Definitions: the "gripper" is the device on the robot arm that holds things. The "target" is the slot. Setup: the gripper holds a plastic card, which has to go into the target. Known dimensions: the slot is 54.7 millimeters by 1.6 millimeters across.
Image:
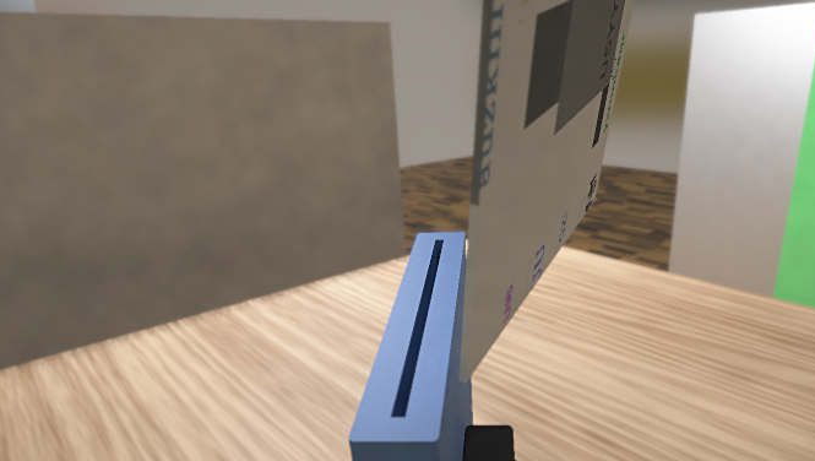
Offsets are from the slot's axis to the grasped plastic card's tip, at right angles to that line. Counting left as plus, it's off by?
-18 mm
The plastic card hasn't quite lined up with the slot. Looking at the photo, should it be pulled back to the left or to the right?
It should be pulled back to the left.
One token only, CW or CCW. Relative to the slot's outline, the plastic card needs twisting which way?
CCW
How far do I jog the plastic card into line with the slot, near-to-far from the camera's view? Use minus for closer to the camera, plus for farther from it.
-1 mm
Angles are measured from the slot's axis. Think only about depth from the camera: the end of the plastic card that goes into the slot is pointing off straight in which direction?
Away from the camera
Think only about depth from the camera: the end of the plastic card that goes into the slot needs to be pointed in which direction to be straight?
Toward the camera
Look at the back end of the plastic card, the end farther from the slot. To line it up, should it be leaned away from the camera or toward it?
Away
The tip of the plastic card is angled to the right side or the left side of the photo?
It is angled to the left side.
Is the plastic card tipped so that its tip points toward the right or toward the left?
Its tip points toward the left.
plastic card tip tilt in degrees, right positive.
-5
